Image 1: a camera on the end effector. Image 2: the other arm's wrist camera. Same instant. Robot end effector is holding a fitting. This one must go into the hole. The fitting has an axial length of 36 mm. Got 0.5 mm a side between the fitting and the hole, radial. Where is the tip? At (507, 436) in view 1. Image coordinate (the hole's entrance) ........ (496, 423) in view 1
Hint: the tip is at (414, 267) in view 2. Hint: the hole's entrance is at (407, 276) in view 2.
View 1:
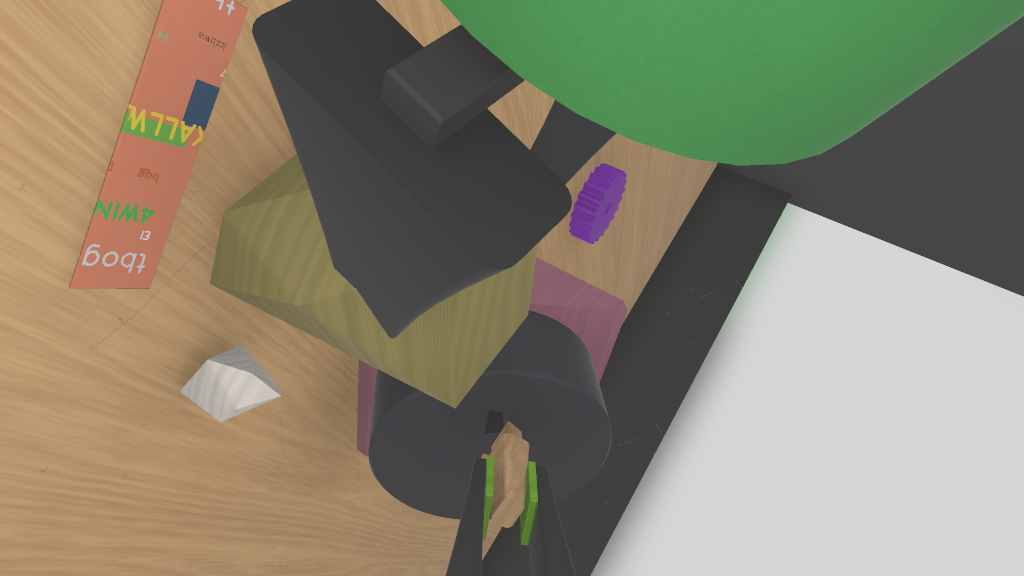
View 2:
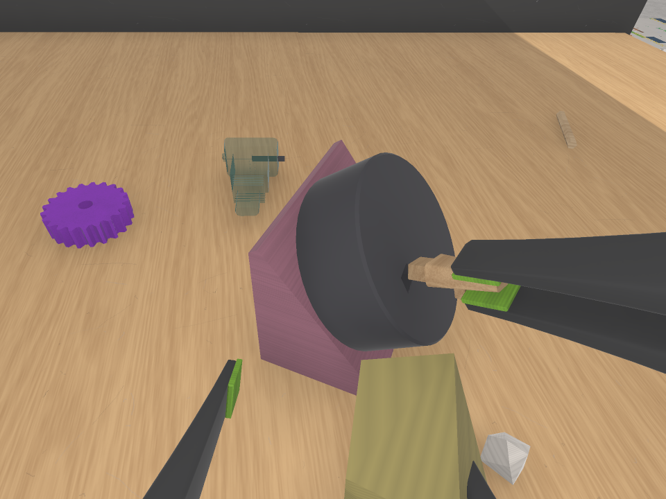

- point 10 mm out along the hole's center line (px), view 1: (499, 447)
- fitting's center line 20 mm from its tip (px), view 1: (507, 475)
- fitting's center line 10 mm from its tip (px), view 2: (436, 270)
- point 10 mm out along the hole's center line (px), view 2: (429, 271)
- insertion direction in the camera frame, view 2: [-0.77, 0.22, 0.60]
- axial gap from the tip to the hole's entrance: 5 mm
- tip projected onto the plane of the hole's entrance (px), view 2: (404, 269)
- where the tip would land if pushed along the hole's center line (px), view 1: (506, 424)
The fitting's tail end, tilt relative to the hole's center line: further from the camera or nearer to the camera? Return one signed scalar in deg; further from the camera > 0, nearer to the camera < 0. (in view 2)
-9
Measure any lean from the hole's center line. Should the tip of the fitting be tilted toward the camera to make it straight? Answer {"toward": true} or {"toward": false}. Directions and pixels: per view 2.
{"toward": true}
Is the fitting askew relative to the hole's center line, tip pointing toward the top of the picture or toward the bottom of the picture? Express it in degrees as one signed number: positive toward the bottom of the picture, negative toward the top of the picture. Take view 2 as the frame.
-17
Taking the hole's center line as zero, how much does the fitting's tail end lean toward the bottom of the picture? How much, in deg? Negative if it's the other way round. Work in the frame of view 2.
17
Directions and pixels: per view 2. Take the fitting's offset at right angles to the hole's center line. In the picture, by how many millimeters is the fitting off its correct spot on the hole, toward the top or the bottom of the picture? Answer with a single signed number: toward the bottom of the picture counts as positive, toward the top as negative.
-3 mm
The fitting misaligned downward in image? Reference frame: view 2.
No
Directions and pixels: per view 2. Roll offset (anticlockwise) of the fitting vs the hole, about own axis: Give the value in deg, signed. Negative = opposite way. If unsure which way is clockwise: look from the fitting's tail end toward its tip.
-21
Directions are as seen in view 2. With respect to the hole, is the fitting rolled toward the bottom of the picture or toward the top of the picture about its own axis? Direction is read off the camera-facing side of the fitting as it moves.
up
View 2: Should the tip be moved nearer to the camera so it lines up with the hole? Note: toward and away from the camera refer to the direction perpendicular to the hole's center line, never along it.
no
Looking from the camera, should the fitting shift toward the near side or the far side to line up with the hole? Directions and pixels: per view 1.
Near side
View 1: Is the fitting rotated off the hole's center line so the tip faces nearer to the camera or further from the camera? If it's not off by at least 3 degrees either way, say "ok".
further
